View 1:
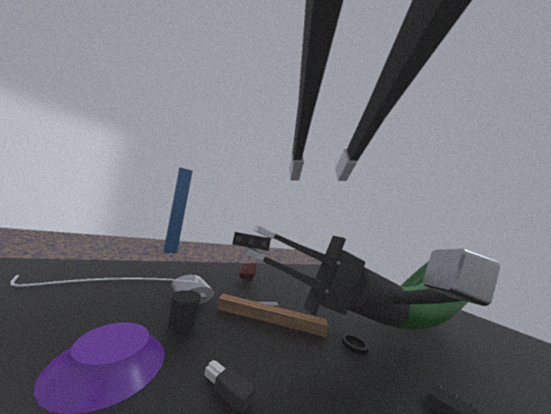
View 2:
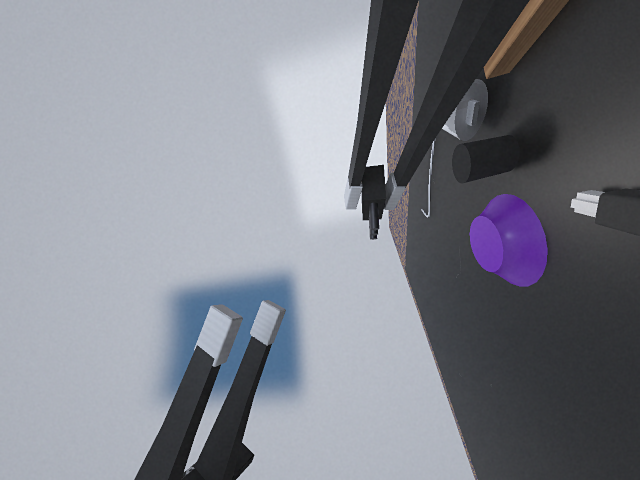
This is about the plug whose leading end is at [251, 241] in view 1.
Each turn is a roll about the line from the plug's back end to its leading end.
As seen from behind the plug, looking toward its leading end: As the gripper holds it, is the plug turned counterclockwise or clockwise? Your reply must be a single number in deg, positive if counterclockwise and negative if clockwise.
-14.9
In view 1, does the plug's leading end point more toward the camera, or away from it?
Toward
